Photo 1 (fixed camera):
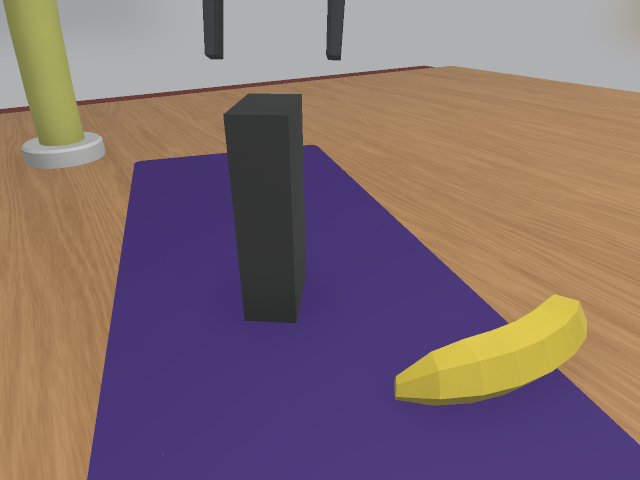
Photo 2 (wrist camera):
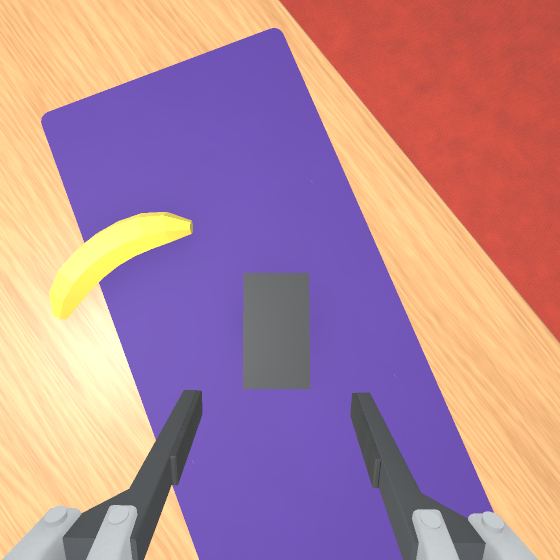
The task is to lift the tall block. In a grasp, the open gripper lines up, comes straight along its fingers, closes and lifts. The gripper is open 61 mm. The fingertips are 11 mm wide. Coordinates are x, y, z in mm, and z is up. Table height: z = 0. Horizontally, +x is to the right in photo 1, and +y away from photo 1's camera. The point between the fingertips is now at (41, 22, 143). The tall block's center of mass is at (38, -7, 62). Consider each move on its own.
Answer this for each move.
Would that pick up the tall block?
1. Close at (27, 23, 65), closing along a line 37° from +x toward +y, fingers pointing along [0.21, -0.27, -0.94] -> No.
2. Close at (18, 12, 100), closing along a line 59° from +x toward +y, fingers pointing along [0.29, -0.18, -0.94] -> No.
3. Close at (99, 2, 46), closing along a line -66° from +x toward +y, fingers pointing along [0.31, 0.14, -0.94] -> No.
